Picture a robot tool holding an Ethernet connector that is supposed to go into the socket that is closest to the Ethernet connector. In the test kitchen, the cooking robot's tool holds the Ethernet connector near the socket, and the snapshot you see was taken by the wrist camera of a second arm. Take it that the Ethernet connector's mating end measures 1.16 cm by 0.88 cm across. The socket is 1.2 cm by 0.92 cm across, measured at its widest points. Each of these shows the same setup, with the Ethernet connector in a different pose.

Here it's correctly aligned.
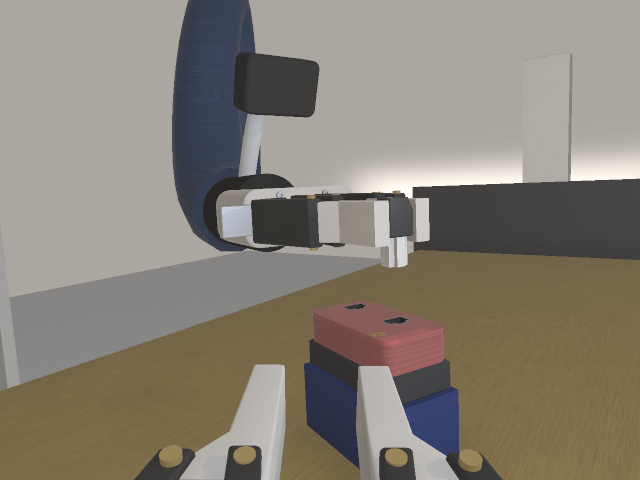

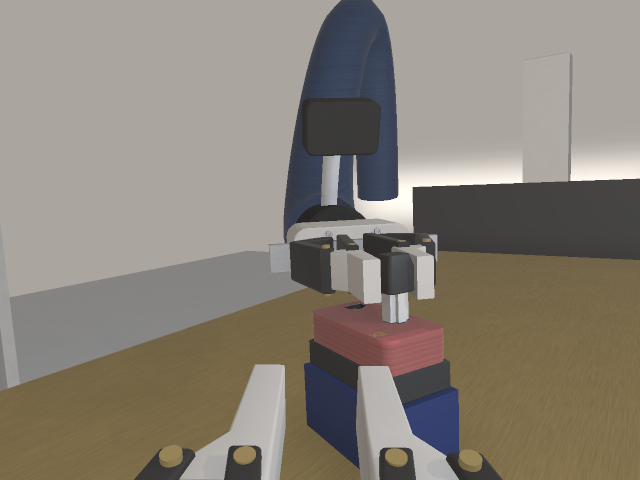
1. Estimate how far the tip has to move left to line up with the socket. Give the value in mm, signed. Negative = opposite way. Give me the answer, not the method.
0.0
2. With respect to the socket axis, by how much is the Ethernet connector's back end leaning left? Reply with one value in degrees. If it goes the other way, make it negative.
0
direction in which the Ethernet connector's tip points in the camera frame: [0.04, 0.99, 0.11]

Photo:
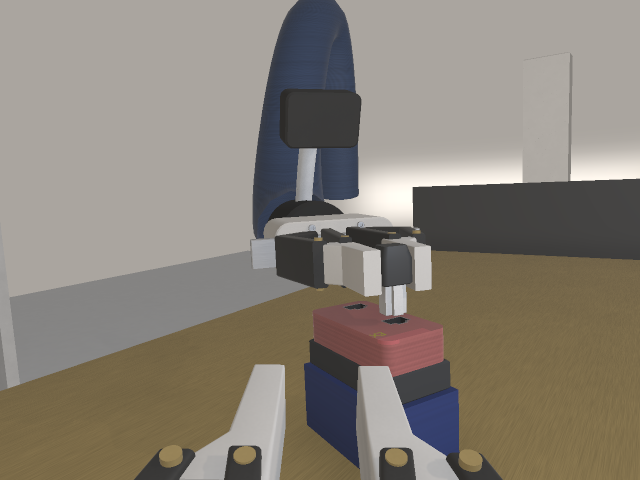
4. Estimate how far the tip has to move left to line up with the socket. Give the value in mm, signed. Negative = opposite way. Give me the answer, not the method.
-1.2
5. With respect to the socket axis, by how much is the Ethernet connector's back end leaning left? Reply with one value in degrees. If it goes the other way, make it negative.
0
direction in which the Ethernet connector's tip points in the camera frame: [0.04, 0.99, 0.11]

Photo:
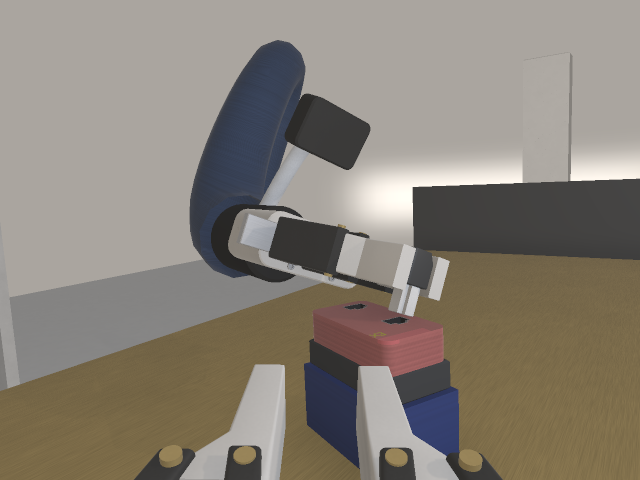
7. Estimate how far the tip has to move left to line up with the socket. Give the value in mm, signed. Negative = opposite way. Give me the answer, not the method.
2.5
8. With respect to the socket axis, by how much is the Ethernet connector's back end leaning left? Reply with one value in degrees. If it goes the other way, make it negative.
-16
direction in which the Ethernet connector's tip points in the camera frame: [-0.27, 0.96, -0.08]

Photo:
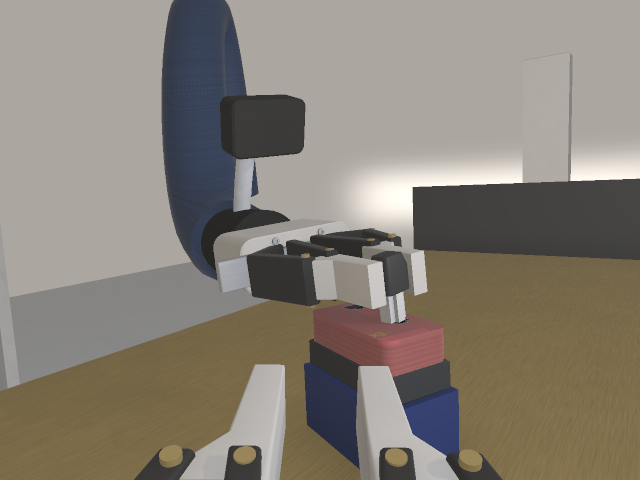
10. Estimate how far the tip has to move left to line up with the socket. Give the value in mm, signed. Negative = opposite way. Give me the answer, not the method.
-1.0
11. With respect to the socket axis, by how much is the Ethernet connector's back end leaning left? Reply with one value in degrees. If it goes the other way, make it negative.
4
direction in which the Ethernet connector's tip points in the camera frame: [0.13, 0.98, 0.17]
